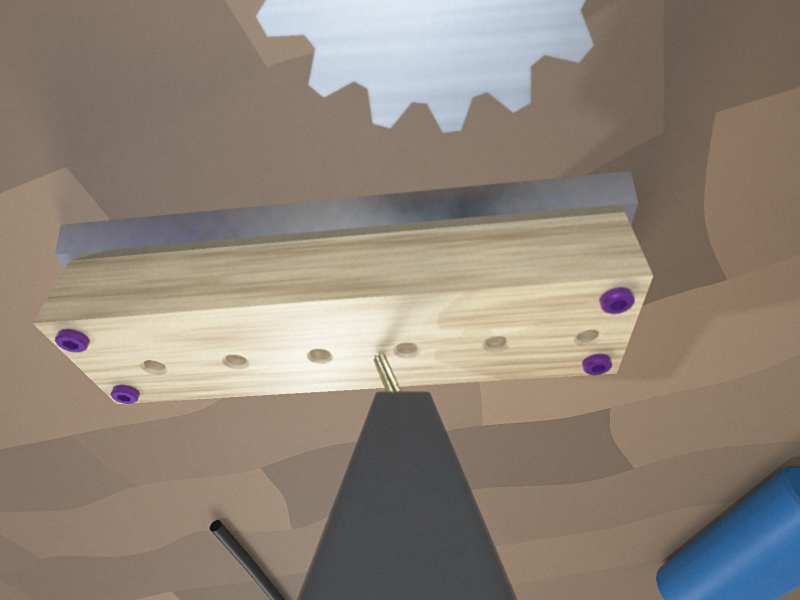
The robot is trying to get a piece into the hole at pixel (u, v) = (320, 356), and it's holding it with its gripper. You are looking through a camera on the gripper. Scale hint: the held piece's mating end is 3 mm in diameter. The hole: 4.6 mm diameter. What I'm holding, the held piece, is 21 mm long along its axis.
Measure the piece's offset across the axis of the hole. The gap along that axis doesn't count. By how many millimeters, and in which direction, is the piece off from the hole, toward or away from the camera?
2 mm toward the camera

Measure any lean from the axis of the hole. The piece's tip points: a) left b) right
a

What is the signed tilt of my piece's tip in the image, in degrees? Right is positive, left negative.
-18°

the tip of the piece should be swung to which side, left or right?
right

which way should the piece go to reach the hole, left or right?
left

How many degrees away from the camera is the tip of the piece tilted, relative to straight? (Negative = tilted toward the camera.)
11°

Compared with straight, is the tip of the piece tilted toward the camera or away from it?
The tip is tilted 11° away from the camera.
